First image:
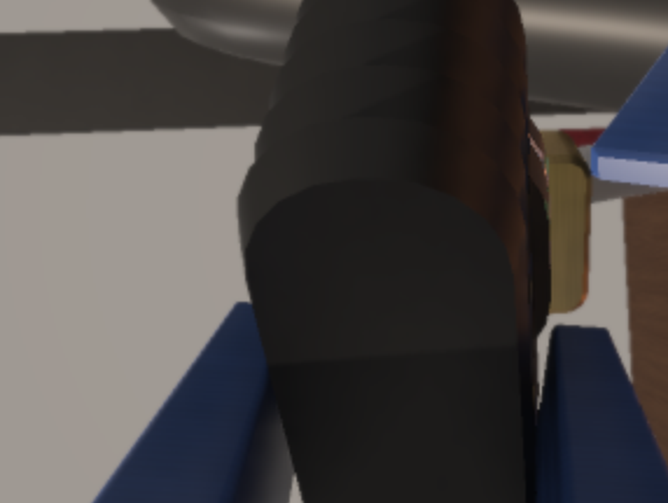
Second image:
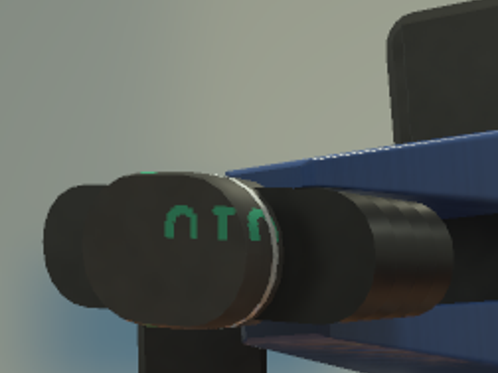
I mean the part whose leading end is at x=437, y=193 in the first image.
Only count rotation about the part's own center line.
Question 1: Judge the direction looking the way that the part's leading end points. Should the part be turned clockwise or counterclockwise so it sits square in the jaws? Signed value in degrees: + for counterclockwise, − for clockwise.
-7
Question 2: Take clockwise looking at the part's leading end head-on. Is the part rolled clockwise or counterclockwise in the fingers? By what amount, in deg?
clockwise, 7°
